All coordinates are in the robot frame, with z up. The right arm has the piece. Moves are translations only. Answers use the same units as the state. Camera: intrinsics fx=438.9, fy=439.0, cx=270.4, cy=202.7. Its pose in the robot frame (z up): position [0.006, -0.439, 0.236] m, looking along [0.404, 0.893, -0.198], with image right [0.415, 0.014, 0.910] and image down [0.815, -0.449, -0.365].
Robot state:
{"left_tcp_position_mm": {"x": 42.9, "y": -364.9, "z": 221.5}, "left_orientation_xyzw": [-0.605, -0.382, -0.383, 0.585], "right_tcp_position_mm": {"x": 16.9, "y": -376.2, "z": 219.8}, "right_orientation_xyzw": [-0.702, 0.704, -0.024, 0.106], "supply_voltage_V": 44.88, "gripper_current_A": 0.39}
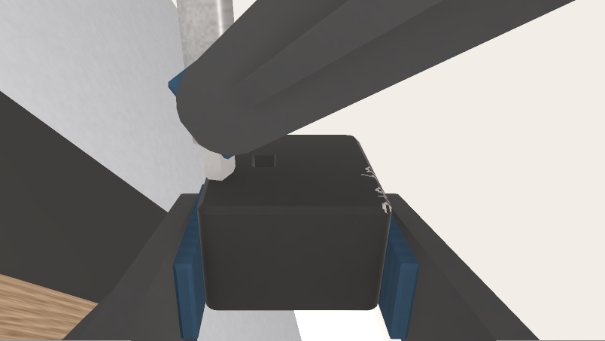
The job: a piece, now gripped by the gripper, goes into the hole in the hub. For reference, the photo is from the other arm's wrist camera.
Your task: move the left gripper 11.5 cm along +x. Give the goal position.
{"x": 157.9, "y": -364.9, "z": 221.5}

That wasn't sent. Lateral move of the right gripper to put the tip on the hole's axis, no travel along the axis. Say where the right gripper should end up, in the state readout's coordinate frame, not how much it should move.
{"x": 19.4, "y": -369.2, "z": 225.7}
